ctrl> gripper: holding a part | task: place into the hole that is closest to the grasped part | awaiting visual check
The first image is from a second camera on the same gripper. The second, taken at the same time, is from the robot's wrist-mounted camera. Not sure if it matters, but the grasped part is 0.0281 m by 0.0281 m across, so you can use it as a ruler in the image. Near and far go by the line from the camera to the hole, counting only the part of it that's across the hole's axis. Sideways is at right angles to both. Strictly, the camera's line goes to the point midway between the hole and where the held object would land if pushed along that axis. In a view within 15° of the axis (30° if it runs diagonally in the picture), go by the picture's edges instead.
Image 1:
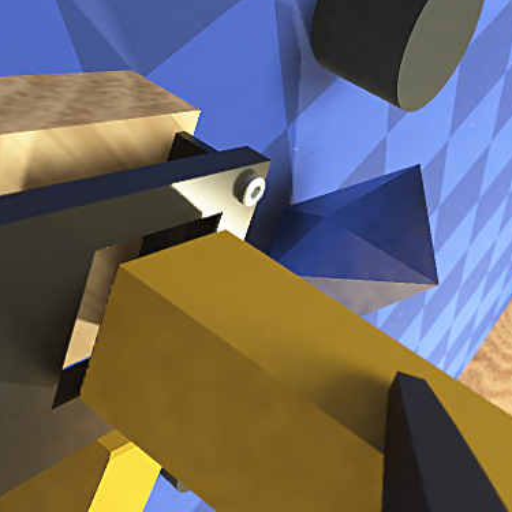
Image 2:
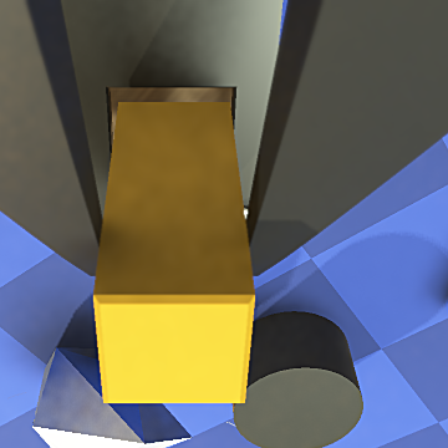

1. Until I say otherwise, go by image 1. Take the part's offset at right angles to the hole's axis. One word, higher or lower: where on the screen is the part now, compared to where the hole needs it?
higher
